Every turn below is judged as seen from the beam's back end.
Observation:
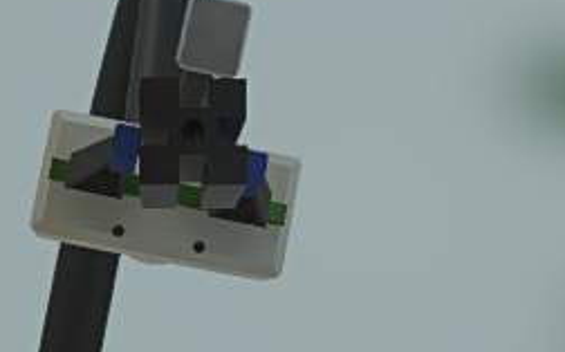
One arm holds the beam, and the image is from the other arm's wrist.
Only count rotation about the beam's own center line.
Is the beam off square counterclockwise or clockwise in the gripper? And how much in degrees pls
Clockwise, 11°
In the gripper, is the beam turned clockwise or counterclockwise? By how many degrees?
Clockwise, 11°
